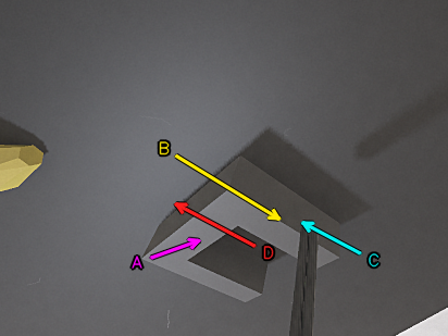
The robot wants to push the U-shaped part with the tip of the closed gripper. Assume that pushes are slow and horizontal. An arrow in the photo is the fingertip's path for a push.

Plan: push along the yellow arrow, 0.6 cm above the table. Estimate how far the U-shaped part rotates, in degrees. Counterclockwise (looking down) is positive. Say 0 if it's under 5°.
-35

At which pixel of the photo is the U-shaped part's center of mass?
(233, 235)

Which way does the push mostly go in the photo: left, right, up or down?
right

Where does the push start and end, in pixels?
From (176, 156) to (278, 218)
